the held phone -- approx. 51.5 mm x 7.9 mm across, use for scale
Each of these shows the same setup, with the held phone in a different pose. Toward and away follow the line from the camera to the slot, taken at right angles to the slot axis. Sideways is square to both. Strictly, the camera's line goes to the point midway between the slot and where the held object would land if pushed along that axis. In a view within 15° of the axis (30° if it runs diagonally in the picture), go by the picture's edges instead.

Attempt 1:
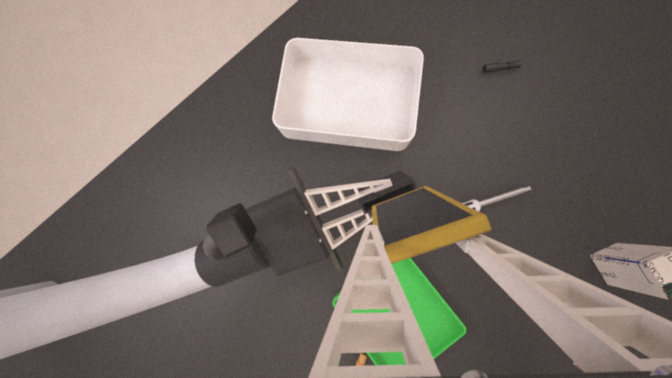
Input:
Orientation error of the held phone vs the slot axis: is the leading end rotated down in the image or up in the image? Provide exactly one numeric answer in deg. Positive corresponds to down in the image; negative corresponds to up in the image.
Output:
8
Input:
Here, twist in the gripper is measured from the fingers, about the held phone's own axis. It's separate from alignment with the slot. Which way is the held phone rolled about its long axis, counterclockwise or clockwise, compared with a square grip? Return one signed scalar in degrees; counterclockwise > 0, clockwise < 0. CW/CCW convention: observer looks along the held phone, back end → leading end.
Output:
22
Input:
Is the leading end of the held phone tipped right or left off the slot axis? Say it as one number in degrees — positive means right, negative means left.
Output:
8
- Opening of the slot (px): x=389, y=197
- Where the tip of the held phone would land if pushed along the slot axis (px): x=396, y=195
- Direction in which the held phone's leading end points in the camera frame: [0.13, -0.12, 0.98]

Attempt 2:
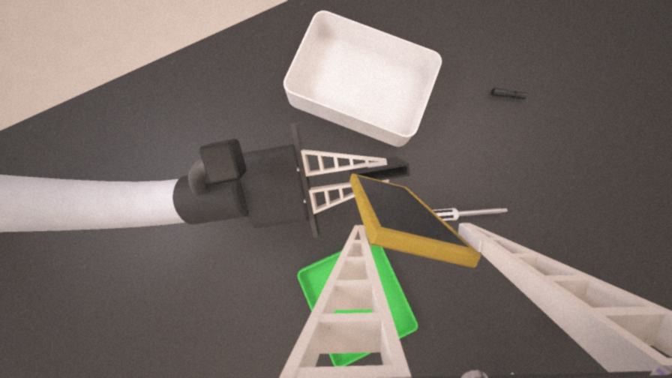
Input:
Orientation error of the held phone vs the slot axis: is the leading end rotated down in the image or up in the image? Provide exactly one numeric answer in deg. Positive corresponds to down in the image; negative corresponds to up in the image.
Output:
-1
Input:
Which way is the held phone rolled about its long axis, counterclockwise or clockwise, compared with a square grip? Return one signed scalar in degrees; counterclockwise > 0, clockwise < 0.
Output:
-16
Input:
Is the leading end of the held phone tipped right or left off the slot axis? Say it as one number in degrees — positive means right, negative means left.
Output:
-1
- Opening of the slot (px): x=381, y=174
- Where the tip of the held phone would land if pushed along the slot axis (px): x=373, y=178
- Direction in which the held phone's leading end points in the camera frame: [-0.02, -0.27, 0.96]

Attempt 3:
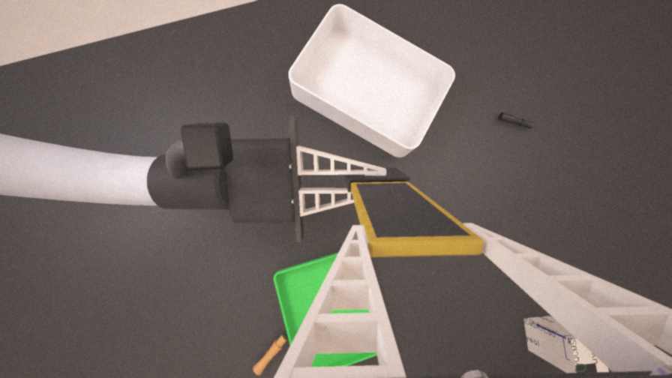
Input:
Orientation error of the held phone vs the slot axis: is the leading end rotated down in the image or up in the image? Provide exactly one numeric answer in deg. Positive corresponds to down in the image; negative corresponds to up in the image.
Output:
0
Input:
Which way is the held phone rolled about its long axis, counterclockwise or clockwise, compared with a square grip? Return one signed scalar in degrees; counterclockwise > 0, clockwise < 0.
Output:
0
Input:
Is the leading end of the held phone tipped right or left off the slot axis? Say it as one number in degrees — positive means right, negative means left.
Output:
0
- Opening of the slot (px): x=378, y=184
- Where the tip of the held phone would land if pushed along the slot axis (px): x=378, y=184
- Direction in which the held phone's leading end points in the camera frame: [-0.01, -0.25, 0.97]

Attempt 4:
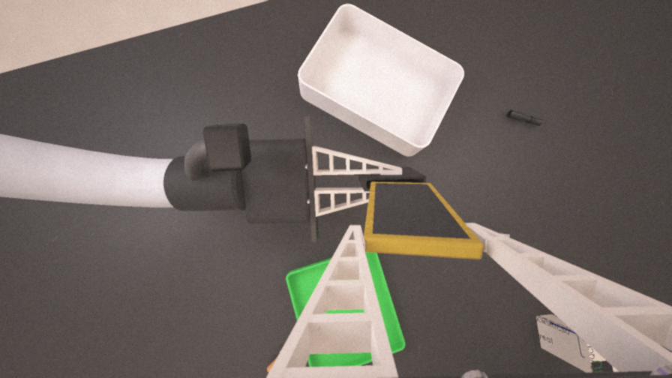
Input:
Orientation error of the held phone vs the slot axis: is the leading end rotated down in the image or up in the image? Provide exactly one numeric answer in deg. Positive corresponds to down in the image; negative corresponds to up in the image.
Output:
0
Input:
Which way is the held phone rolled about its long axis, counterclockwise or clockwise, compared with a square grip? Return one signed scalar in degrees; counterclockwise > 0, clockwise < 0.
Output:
0
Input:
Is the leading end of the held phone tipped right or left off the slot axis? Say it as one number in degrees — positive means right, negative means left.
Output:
10
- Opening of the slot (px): x=395, y=184
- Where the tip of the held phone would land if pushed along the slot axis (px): x=398, y=184
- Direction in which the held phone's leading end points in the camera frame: [0.16, -0.25, 0.95]

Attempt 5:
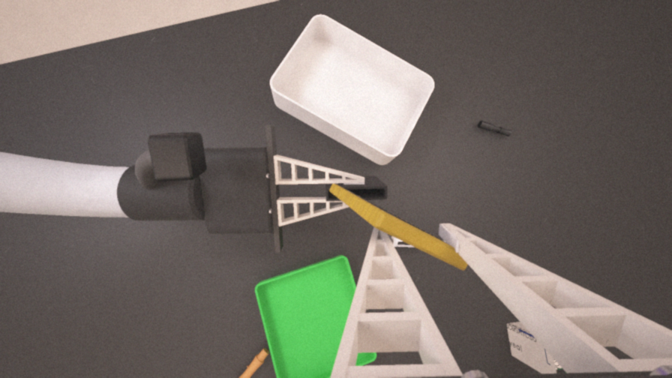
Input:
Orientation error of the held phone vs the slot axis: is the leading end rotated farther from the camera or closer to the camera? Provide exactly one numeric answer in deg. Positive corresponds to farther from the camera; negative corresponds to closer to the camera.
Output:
1
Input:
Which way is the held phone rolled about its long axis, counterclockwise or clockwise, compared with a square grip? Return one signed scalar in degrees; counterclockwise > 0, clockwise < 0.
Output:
-29
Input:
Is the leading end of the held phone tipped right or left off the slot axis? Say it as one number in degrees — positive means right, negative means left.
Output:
-10
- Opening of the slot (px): x=356, y=193
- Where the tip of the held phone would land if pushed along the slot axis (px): x=355, y=198
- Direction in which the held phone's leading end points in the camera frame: [-0.19, -0.13, 0.97]

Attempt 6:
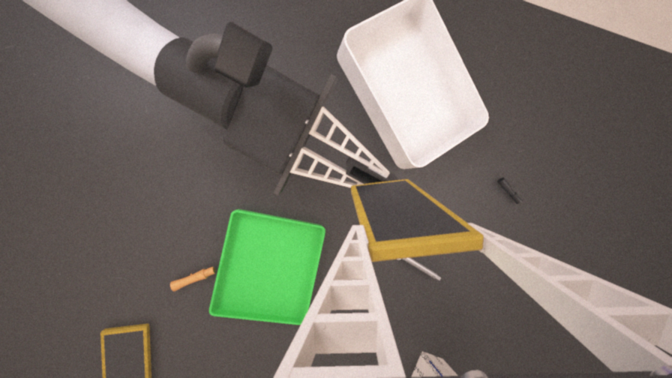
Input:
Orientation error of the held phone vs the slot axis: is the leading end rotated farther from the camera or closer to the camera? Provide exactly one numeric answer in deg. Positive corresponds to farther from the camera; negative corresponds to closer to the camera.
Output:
3
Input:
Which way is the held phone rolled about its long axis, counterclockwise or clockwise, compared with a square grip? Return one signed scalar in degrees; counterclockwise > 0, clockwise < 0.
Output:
6
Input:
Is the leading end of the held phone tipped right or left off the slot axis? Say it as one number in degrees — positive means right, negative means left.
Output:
-5
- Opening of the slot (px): x=376, y=182
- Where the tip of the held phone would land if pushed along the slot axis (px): x=378, y=184
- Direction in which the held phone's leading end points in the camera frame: [-0.01, -0.25, 0.97]

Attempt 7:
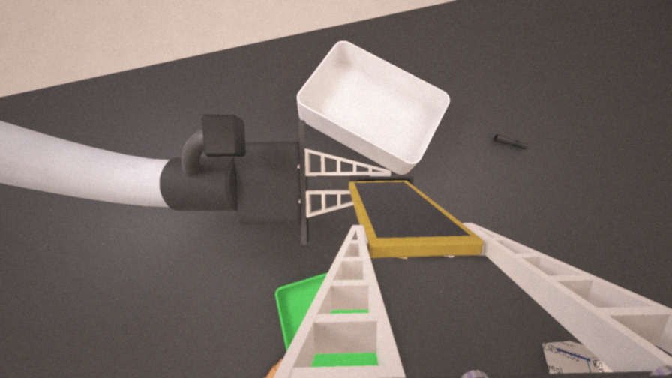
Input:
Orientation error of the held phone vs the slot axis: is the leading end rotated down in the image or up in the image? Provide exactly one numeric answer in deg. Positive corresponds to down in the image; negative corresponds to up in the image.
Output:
-10
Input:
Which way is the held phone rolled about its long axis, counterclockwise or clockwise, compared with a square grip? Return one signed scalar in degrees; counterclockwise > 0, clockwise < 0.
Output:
0
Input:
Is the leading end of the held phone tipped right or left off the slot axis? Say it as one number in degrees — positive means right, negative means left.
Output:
-1
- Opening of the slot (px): x=383, y=183
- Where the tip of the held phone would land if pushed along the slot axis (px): x=375, y=184
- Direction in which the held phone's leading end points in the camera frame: [-0.03, -0.26, 0.96]

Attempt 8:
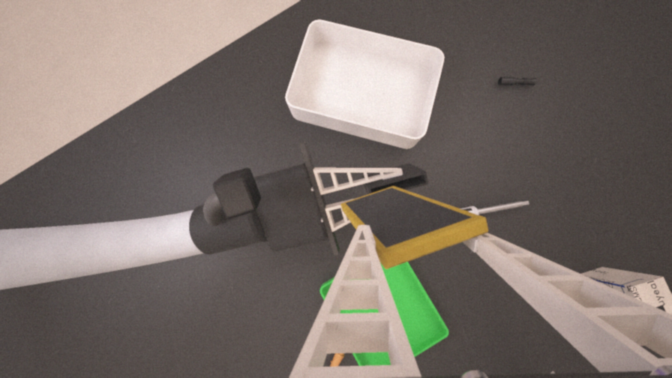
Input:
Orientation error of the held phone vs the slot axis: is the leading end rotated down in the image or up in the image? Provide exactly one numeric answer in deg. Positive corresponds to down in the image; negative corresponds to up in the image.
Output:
7
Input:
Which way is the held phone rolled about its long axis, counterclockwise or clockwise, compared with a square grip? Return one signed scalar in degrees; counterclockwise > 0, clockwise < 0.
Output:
16
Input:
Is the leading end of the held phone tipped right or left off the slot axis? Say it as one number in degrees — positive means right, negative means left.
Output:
-7
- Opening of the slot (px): x=398, y=185
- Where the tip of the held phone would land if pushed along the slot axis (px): x=366, y=194
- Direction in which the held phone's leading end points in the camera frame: [-0.14, -0.13, 0.98]
